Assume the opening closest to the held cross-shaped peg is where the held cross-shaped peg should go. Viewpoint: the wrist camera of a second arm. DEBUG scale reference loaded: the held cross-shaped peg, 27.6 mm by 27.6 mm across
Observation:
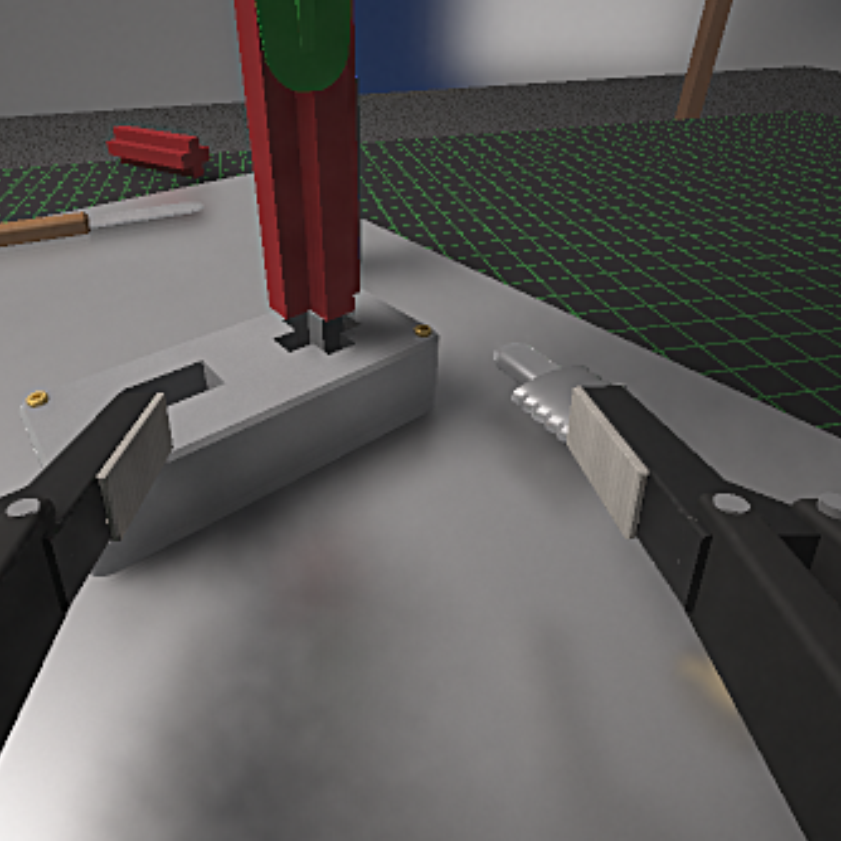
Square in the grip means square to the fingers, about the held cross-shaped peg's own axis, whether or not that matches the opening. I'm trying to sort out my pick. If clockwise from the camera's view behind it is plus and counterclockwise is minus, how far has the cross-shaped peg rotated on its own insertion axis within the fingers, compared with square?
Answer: -26°
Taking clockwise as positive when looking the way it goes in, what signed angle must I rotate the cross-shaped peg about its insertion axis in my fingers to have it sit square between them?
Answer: 26°
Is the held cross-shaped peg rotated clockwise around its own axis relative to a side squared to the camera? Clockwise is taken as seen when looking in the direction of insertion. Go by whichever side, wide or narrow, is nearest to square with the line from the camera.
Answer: no
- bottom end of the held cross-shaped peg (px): (315, 299)
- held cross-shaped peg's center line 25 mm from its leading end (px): (310, 223)
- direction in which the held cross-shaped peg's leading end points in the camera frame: [0.04, 0.83, 0.55]
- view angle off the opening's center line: 60°
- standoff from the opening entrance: 12 mm
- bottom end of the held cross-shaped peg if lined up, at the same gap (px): (315, 299)
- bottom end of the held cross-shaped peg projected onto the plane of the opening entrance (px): (317, 331)
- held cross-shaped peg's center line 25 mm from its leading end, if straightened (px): (310, 223)
